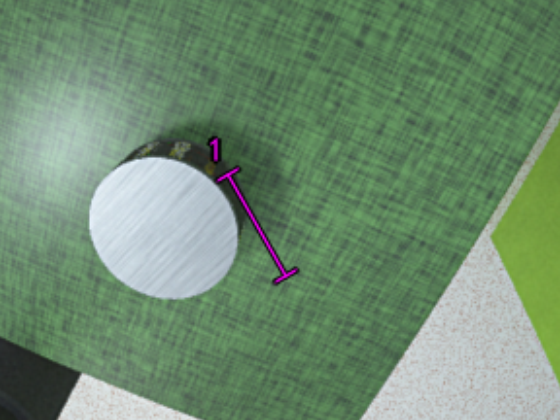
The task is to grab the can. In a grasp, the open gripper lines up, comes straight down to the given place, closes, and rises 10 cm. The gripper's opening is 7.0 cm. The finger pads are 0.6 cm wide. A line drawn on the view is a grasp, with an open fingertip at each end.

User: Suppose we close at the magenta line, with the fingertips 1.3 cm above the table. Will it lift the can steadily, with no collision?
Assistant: No
